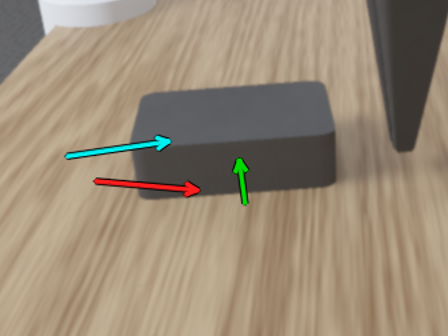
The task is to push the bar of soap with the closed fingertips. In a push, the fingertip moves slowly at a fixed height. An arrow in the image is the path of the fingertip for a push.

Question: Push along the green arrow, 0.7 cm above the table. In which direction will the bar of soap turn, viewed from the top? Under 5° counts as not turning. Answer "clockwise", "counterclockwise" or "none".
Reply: none
